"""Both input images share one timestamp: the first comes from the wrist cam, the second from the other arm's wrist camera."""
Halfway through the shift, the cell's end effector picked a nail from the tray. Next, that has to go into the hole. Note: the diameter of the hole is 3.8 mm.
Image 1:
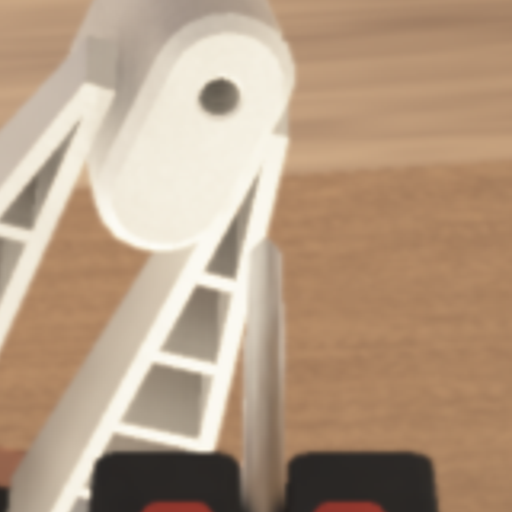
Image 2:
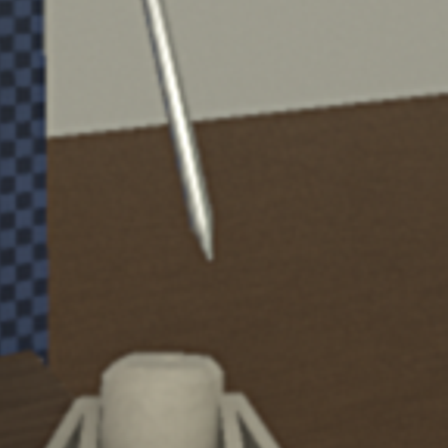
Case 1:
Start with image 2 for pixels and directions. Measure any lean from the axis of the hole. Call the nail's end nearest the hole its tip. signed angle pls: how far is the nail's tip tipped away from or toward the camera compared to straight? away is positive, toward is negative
-5°
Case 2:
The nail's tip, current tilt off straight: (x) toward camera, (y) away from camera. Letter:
x
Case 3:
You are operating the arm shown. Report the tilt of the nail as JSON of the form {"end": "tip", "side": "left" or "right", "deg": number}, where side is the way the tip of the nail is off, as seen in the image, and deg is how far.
{"end": "tip", "side": "right", "deg": 14}
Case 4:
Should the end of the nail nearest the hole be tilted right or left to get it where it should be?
left
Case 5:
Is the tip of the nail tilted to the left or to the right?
The tip is tilted to the right.
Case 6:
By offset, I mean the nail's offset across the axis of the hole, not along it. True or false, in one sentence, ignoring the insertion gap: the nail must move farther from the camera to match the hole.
True, it must move farther from the camera.
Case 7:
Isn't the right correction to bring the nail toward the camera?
No
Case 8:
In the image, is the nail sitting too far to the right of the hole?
Yes
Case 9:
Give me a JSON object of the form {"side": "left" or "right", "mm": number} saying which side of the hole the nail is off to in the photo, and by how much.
{"side": "right", "mm": 4.7}
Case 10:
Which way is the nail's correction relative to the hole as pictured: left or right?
Left
